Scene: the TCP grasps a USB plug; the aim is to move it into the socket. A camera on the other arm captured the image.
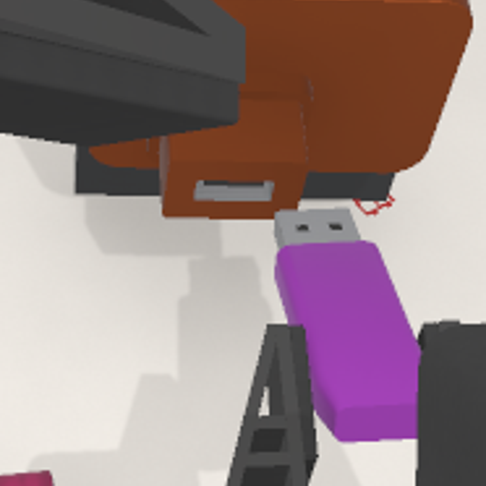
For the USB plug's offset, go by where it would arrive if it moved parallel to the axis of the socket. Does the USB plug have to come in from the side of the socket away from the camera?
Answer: Yes

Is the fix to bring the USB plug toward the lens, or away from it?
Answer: Toward the lens, 3.8 mm.

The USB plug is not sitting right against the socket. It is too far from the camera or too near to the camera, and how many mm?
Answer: Too far from the camera, by 3.8 mm.

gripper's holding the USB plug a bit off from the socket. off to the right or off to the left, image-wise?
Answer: to the right

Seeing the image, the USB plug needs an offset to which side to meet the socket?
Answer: The left

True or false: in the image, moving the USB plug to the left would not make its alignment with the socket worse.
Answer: True

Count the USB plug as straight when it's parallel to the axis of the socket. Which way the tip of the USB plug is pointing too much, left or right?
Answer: It points too much to the left.

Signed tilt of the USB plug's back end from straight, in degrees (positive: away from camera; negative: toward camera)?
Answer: -19°
